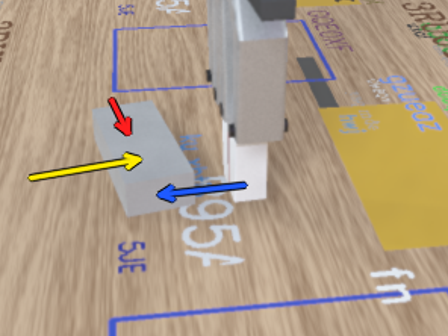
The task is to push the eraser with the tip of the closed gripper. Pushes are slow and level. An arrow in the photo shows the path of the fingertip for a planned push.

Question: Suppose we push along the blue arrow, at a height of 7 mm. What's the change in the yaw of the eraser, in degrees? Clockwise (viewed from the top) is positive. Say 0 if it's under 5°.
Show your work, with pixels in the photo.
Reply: The push goes from [244, 185] to [160, 194].
In the photo, it goes mostly left.
The center of mass is at [140, 153].
The push's line passes below the center of mass.
Pushing left, below the center of mass, turns it clockwise.
Answer: 24
